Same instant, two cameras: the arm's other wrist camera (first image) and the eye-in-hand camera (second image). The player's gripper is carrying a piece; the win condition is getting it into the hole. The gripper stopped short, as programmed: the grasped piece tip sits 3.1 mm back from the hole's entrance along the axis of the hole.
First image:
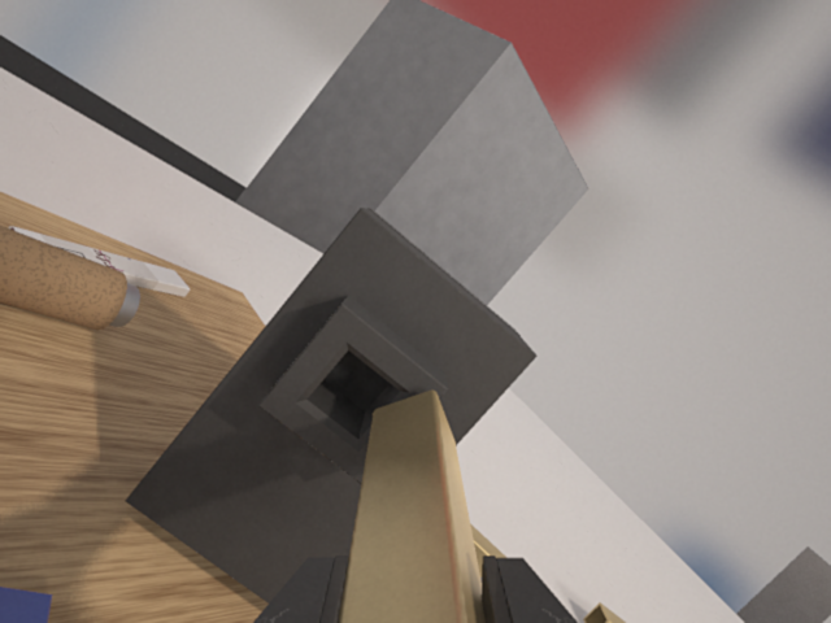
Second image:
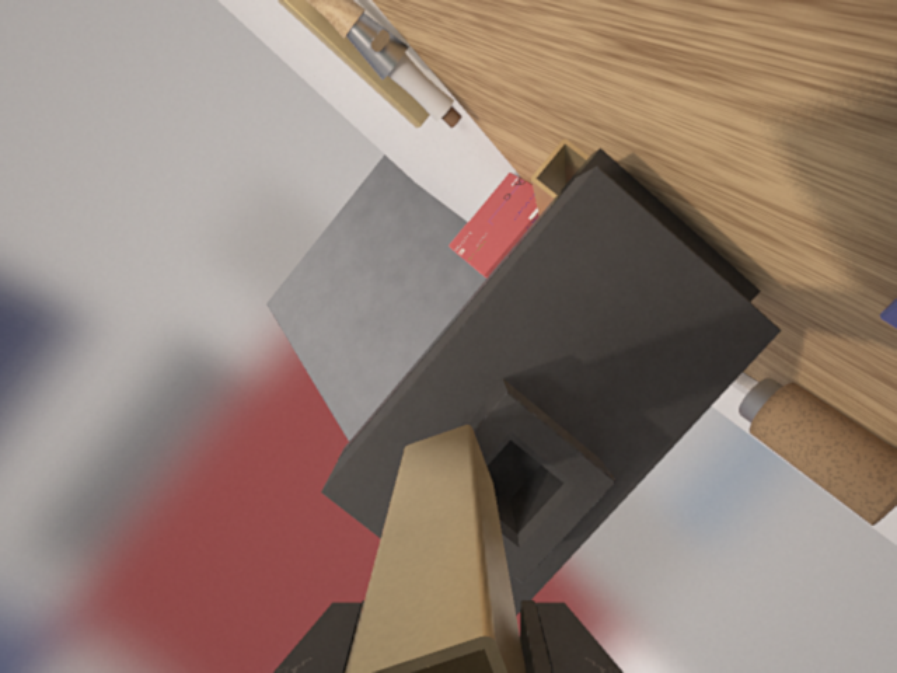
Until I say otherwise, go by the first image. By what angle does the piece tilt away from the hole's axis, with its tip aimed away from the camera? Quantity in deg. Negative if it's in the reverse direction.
-1

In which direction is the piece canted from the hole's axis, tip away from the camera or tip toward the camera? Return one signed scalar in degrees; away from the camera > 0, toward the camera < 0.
-1
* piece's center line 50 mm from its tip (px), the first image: [418, 578]
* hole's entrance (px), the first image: [352, 397]
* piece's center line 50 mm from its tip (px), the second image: [445, 603]

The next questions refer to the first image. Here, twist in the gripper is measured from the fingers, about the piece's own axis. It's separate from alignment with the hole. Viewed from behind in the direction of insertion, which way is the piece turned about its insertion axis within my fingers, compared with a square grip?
Anticlockwise

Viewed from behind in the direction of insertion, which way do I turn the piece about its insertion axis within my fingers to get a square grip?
Clockwise
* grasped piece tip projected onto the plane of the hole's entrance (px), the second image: [449, 462]
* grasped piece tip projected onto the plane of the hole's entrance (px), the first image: [414, 423]
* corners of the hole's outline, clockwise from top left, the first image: [347, 351], [400, 393], [357, 442], [305, 401]

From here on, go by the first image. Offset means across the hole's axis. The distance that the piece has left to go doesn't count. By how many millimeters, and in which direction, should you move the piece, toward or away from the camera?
4.1 mm toward the camera

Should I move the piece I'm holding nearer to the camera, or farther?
I should move it nearer.
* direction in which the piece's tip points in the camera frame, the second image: [0.01, -0.12, 0.99]
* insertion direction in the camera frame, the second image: [0.00, -0.15, 0.99]
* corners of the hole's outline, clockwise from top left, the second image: [511, 441], [565, 486], [518, 538], [464, 494]
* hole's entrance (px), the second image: [515, 490]
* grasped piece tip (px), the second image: [449, 467]
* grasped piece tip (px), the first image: [414, 429]

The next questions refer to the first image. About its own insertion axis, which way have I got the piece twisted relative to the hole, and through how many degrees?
Clockwise, through 30 degrees.
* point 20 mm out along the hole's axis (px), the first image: [341, 432]
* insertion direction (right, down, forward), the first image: [0.00, -0.18, 0.98]
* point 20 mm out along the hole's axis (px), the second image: [526, 534]

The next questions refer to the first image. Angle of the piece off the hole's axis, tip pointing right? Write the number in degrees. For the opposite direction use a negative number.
-1
